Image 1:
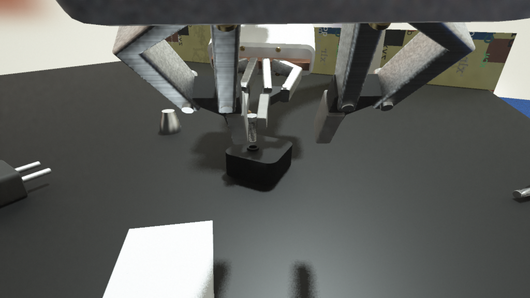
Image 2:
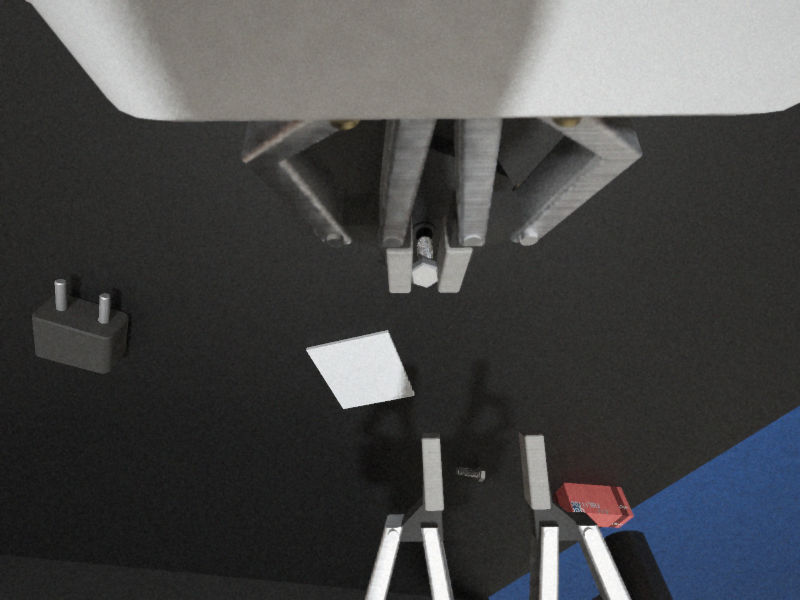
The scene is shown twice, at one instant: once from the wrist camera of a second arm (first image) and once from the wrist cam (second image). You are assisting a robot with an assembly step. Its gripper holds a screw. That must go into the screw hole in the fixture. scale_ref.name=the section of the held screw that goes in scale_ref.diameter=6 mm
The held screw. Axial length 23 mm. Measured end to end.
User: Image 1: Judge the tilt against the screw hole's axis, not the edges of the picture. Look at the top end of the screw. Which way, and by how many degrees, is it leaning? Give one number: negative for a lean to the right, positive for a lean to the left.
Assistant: +3°

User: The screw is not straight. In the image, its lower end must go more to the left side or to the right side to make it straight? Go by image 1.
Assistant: left

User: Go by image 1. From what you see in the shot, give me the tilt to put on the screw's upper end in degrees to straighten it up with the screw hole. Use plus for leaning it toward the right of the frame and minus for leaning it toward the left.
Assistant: 3°
